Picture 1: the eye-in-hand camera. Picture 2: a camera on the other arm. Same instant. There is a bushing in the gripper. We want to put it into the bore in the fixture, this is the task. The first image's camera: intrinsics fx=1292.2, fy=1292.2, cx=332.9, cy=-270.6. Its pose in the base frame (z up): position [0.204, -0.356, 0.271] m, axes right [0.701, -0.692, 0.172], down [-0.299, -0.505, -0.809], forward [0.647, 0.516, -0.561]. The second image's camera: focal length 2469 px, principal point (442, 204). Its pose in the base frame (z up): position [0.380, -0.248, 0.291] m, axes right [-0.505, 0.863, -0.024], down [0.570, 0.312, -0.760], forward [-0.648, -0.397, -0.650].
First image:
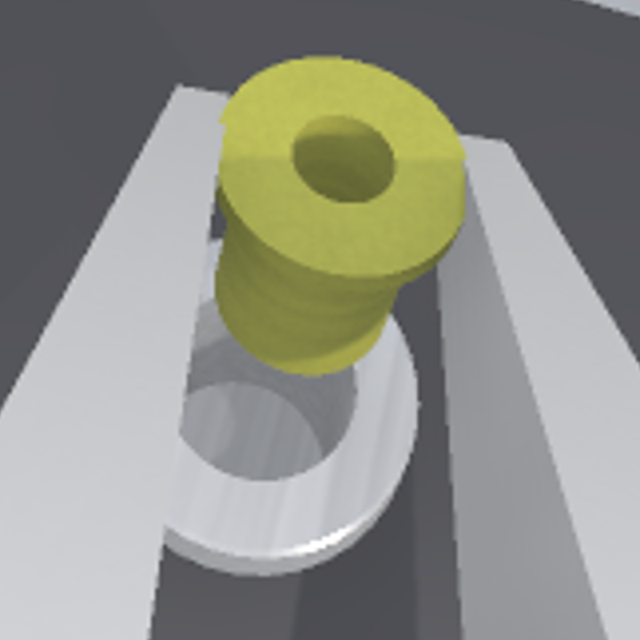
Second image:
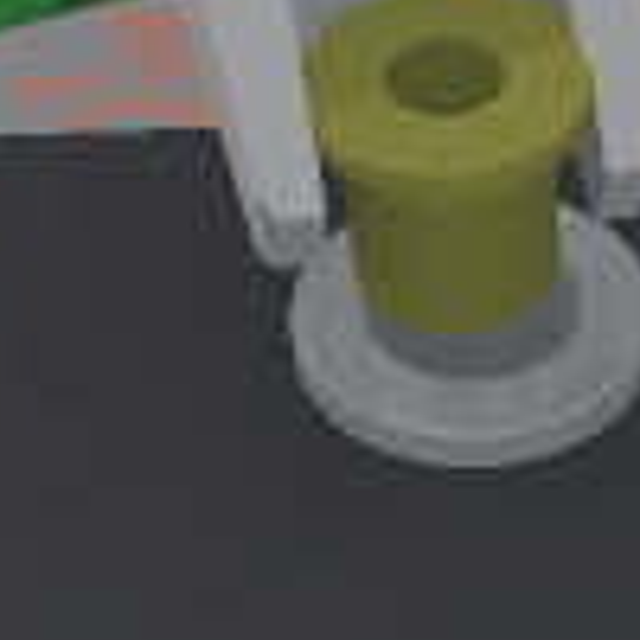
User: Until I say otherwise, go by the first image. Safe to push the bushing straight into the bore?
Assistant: Not yet. Move the bushing 1 mm to the left and 4 mm nearer to the camera. Then push it straight in.
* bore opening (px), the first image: (260, 378)
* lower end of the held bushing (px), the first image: (302, 289)
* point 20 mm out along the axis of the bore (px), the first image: (295, 247)
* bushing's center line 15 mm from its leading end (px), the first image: (336, 181)
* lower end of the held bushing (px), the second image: (455, 260)
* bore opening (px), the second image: (473, 303)
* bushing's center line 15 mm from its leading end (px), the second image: (446, 108)
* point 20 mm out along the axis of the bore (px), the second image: (468, 103)
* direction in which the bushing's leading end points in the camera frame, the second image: [0.04, 0.74, 0.67]
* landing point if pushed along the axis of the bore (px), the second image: (457, 340)
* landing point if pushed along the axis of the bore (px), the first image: (287, 340)
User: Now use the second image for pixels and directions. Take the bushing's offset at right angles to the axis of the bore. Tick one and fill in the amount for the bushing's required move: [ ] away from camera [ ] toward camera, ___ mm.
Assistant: Away from camera, 4 mm
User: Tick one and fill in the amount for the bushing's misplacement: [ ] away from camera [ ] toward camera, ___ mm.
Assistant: Toward camera, 4 mm
